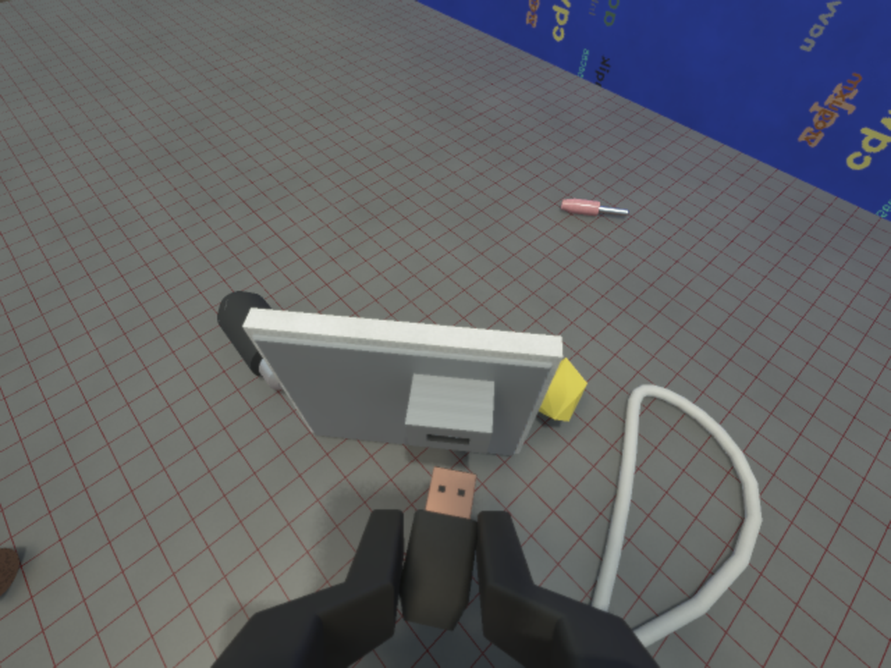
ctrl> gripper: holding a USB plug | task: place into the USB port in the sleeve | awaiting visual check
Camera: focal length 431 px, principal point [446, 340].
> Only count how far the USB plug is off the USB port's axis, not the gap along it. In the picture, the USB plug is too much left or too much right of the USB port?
Too much right
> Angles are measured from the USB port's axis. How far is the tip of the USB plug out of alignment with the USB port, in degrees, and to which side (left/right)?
5 degrees, right
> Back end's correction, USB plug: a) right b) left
a
